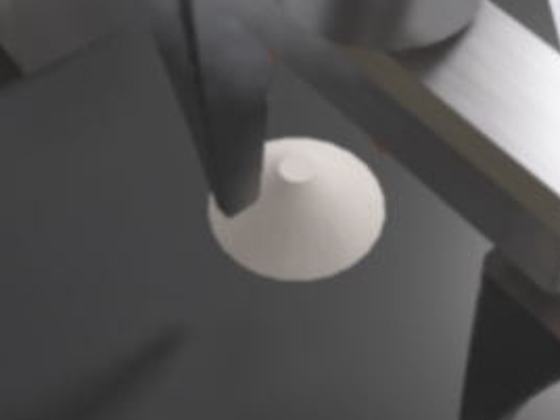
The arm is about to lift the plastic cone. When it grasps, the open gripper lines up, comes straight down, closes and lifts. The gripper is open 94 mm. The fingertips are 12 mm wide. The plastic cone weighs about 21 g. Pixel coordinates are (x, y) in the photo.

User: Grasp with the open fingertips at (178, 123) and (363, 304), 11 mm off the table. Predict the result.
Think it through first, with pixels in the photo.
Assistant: Way in: clear.
The fingers overlap it by 8 mm from their tips.
They meet a corner or a slope.
That's too steep for friction to hold.
Answer: It slips out of the fingers as they lift.
